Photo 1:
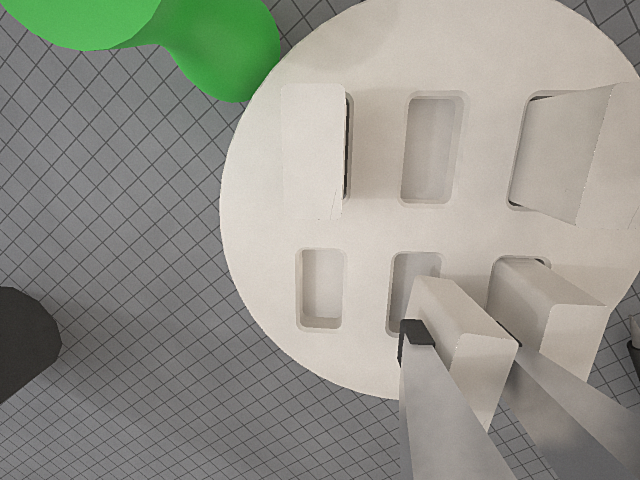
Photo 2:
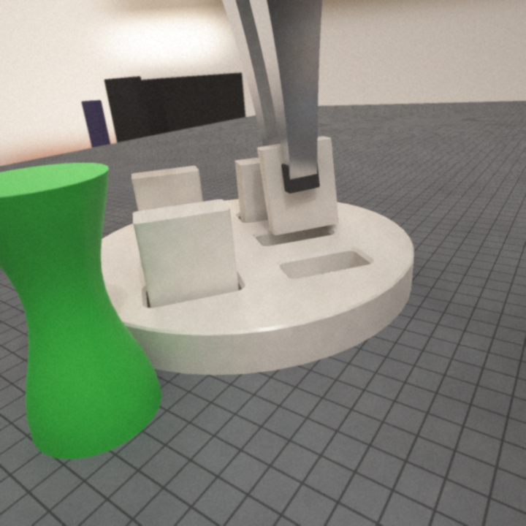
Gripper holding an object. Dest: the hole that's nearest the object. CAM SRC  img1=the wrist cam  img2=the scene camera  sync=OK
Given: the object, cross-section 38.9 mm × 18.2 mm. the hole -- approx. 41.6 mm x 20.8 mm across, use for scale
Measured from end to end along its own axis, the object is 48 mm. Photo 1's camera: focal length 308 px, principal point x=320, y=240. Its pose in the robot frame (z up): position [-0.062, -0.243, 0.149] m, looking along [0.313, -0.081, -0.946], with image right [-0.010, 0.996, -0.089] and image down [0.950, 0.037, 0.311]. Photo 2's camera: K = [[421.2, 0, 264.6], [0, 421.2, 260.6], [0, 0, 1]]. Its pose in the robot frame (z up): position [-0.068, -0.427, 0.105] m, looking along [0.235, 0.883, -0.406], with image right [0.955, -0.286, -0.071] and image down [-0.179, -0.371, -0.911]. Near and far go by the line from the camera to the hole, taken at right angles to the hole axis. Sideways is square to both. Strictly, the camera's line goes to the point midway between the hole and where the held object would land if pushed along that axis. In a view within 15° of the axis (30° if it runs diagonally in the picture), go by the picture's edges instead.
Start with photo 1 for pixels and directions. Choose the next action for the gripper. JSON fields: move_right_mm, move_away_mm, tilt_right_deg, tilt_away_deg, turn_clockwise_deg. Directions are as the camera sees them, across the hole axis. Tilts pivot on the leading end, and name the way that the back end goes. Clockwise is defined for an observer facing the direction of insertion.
{"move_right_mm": -1.0, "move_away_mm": -9.8, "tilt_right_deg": -5, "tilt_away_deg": 2, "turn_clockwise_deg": -8}

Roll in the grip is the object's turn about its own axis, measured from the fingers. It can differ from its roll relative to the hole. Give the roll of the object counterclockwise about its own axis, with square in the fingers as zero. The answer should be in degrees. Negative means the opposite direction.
-8

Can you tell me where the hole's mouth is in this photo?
x=414, y=297

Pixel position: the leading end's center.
x=425, y=316

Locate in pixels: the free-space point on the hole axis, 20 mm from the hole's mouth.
x=424, y=321

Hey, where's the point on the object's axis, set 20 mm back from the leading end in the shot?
x=440, y=340

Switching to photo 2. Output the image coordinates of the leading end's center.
x=303, y=225

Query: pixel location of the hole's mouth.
x=293, y=233

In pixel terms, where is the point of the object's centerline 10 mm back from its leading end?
x=301, y=209

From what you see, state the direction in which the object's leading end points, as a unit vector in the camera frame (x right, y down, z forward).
[0.15, 0.92, 0.36]

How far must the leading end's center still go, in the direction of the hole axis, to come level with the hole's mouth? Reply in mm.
2.0 mm

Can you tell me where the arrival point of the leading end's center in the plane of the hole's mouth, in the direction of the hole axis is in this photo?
x=303, y=228

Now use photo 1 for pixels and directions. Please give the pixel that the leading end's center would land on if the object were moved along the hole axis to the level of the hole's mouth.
x=424, y=313

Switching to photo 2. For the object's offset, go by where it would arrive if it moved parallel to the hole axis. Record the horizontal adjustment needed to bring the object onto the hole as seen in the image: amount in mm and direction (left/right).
6.1 mm left
